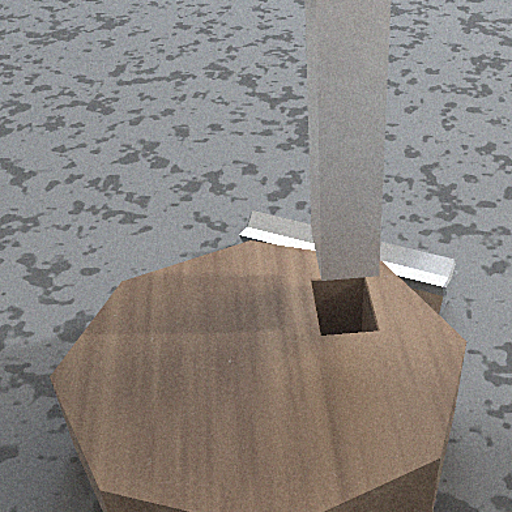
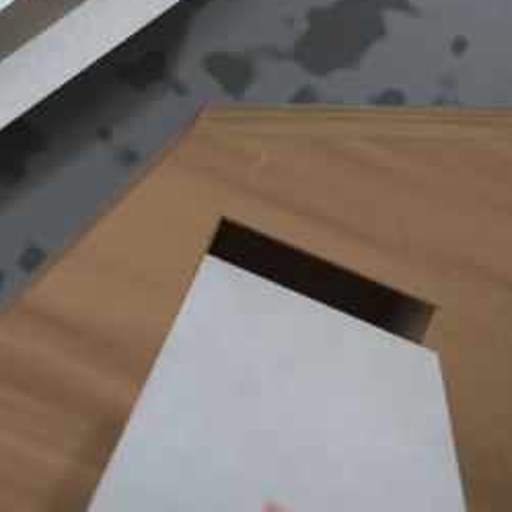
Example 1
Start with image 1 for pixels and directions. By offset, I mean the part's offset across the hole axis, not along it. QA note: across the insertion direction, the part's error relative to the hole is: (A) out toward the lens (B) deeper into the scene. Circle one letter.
B

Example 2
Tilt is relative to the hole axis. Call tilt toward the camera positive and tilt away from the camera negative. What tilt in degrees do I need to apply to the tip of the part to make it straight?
-2°

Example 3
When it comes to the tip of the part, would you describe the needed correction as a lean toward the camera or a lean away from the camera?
Away
